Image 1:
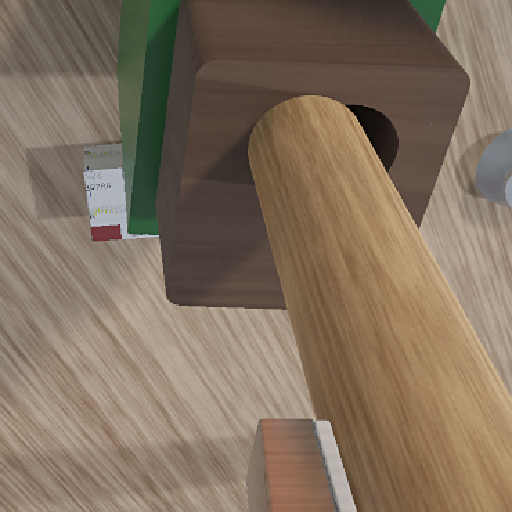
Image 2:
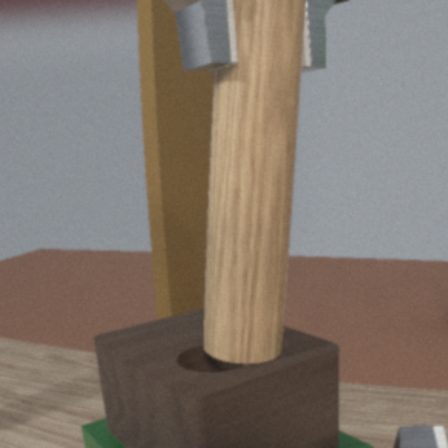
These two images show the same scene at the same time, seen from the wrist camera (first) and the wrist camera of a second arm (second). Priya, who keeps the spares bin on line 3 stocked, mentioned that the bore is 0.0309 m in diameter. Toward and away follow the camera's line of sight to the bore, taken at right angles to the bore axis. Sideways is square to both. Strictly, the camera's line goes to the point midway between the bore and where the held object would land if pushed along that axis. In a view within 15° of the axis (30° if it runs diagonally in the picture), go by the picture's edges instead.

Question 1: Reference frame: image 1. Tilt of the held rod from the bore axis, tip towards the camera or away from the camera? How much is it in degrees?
away, 7°
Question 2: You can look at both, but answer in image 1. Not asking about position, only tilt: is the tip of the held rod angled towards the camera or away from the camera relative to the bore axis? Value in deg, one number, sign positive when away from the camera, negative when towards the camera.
+7
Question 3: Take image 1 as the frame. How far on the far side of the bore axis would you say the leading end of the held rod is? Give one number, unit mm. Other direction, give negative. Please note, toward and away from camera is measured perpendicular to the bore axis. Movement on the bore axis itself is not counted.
-7.7
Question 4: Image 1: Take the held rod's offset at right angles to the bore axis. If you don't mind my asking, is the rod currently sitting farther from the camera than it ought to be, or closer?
closer
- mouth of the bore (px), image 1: (340,153)
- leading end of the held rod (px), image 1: (305,147)
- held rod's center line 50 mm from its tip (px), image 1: (346,251)
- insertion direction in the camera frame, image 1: [0.01, -0.58, 0.82]
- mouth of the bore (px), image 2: (216,356)
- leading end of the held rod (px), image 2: (242,347)
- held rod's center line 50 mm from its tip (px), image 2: (249,220)
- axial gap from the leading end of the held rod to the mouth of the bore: 1.9 mm
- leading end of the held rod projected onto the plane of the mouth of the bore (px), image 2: (242,351)
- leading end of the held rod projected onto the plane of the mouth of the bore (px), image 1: (303,143)
